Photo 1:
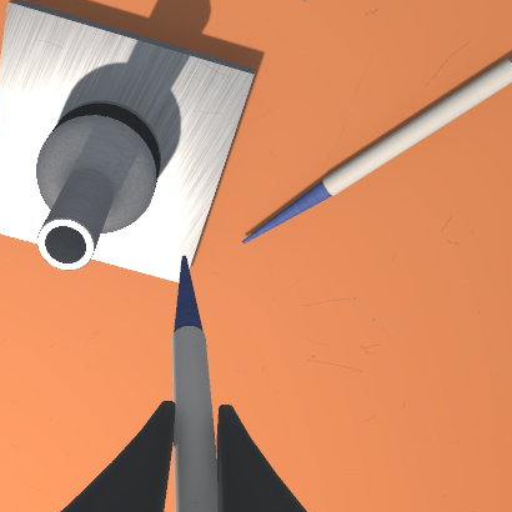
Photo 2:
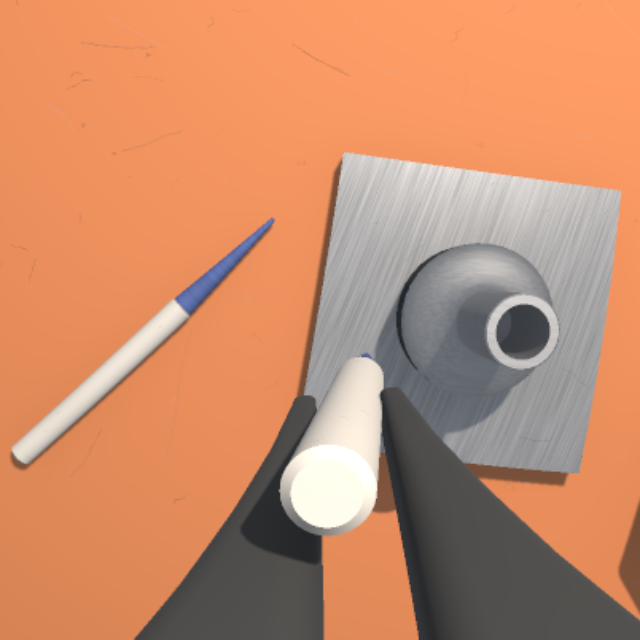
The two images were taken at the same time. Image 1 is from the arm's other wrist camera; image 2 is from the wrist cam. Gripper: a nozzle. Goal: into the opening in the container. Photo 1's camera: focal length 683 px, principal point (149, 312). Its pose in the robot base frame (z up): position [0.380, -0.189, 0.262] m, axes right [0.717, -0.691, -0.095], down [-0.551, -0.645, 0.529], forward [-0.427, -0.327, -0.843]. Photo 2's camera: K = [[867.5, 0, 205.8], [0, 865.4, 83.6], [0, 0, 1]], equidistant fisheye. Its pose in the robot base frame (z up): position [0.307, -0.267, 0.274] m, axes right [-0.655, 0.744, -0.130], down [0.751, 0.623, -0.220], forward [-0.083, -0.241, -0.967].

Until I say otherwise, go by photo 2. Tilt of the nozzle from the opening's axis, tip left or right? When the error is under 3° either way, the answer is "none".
Right
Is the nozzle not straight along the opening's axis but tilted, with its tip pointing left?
No
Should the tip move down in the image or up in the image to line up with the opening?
Up
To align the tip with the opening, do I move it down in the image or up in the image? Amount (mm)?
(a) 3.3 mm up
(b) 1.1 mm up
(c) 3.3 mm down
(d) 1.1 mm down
a
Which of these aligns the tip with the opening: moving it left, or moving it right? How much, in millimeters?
Right, 34.7 mm
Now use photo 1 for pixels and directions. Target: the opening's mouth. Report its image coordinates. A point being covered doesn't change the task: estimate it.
(65, 245)
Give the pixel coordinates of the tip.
(184, 257)
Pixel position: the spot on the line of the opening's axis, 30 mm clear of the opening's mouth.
(42, 297)
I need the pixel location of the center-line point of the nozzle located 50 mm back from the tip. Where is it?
(190, 364)
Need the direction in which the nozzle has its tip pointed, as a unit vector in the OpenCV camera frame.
[0.02, -0.53, 0.85]
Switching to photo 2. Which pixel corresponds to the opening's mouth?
(523, 332)
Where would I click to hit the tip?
(366, 356)
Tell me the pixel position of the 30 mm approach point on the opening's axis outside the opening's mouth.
(559, 341)
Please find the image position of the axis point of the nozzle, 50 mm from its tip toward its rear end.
(357, 387)
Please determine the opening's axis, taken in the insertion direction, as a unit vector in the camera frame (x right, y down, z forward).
[0.13, 0.22, 0.97]
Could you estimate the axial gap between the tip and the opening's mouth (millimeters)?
5.3 mm
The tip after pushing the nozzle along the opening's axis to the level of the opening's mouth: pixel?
(365, 354)
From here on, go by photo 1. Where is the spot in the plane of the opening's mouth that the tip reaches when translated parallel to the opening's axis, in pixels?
(185, 249)
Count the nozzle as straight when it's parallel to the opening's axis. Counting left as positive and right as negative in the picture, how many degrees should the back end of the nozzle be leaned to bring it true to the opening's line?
4°
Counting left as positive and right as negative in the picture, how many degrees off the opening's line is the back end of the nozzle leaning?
-4°
